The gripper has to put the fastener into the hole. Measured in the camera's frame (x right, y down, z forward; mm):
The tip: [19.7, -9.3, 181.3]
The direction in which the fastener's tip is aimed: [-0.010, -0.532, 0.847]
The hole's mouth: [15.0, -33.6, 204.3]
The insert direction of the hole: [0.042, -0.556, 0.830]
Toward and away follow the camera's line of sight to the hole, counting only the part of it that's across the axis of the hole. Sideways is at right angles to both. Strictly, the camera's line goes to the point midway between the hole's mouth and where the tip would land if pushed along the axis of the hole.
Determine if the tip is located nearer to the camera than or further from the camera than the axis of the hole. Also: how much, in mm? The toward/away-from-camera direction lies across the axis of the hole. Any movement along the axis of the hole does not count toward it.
8.1 mm further

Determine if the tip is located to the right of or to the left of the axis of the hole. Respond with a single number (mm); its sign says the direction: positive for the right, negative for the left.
+5.2

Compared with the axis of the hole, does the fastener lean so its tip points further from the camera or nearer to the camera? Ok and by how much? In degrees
1 deg further

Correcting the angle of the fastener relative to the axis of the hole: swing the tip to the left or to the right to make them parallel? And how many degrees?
3 deg right
